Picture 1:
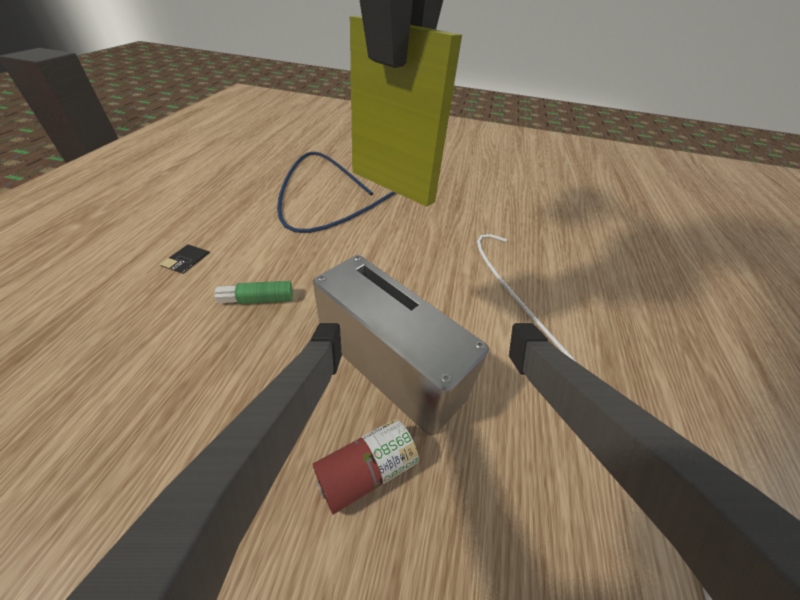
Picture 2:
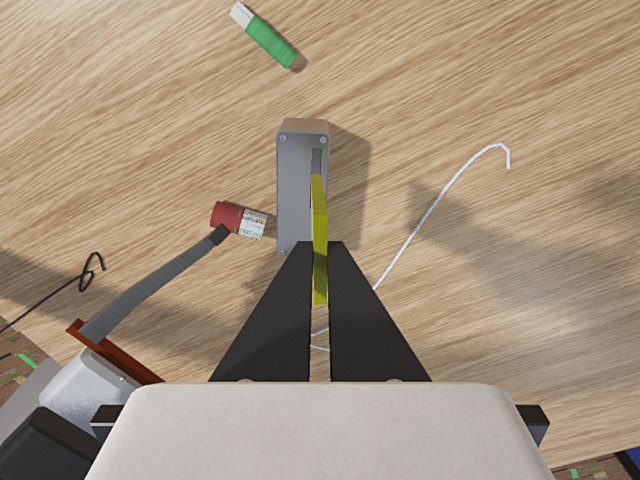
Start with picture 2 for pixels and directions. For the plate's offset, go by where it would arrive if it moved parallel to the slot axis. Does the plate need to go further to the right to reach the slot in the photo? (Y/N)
N

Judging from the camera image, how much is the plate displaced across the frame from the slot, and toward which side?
1 mm toward the right

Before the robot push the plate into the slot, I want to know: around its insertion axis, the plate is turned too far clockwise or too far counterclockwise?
Too far counterclockwise

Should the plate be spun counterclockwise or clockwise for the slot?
Clockwise

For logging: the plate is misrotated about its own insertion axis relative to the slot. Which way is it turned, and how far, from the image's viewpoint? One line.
counterclockwise 3 degrees

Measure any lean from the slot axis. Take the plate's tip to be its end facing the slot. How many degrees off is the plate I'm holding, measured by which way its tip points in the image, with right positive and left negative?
-2°

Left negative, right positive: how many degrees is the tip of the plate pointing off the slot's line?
-2°

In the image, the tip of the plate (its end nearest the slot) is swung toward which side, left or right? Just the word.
left

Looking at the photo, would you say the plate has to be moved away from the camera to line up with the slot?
Yes
